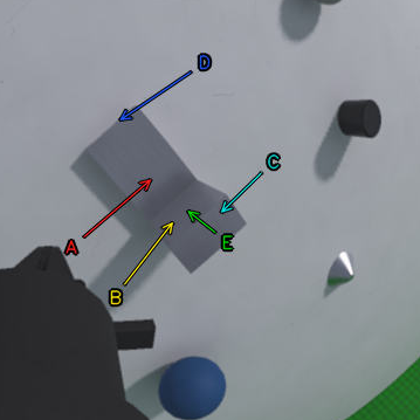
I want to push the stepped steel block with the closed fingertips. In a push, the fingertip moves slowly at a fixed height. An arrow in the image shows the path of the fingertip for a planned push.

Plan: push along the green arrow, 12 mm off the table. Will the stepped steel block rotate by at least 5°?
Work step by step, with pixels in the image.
The push goes from [215, 232] to [188, 211].
In the image, it goes mostly left.
The center of mass is at [175, 201]. Projected to the push's height, it's at [172, 198].
The push's line passes through the center of mass.
Pushing left, through the center of mass, slides it with almost no turn.
Answer: No
